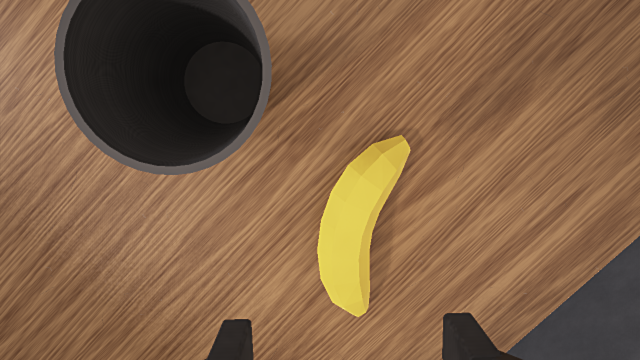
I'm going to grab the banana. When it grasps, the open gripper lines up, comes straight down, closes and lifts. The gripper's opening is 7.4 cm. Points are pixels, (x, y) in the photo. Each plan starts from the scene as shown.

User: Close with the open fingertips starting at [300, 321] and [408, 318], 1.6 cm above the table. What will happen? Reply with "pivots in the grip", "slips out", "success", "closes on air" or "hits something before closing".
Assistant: slips out

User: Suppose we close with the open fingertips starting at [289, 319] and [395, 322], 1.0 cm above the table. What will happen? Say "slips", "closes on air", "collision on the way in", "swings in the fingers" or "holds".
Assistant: slips
